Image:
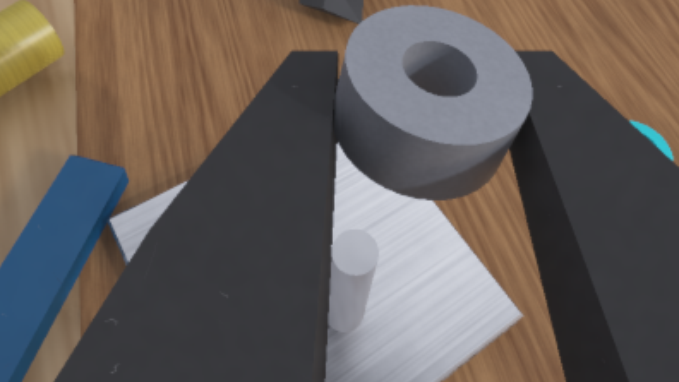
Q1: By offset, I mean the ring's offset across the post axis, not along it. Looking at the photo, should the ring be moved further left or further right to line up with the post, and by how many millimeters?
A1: Further left, 6 mm

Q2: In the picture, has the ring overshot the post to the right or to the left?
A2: It has overshot to the right.

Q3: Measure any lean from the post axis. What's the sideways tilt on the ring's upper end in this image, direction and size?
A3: Right, 4°

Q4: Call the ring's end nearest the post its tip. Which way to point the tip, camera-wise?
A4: Away from the camera.

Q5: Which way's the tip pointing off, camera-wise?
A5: Toward the camera.
